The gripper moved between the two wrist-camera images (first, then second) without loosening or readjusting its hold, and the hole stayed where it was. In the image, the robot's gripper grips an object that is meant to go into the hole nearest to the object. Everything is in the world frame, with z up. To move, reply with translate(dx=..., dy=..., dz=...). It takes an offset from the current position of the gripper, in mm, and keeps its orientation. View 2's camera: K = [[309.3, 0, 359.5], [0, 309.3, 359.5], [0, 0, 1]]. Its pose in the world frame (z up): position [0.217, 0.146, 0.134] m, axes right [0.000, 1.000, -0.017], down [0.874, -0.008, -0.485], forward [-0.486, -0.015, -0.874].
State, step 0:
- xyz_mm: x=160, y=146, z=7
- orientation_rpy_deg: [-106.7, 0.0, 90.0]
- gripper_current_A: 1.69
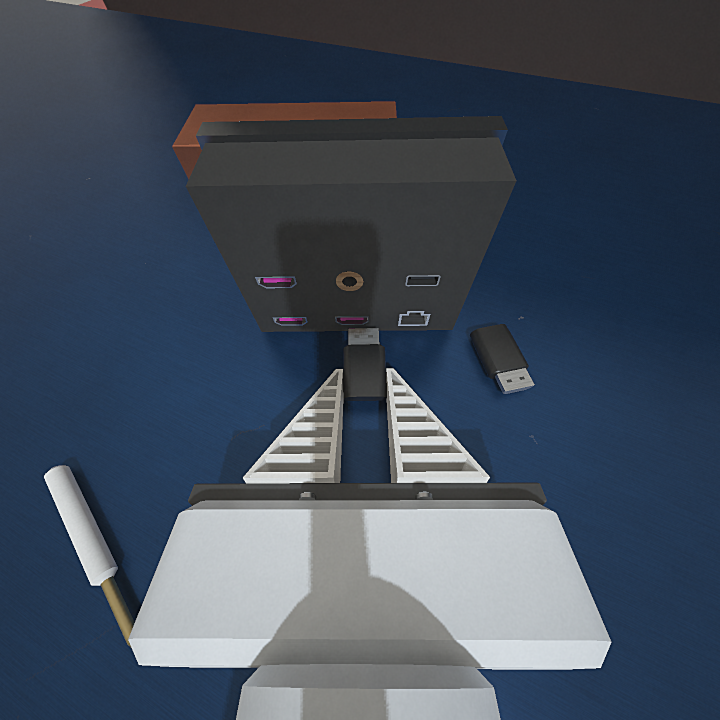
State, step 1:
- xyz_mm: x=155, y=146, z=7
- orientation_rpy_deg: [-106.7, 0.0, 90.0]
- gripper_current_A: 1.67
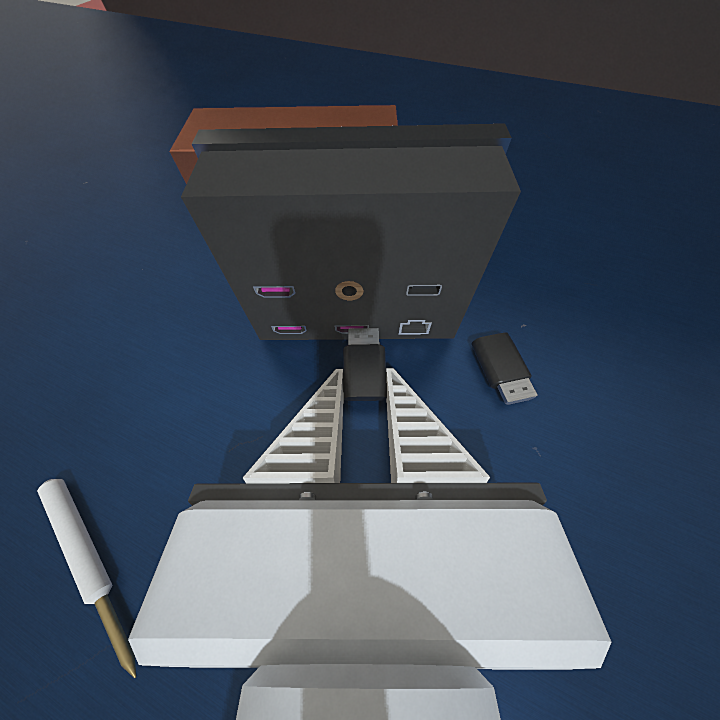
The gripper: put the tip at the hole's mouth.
translate(dx=-2, dy=-6, dz=-1)
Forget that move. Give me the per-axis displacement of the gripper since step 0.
x=-5, y=0, z=0
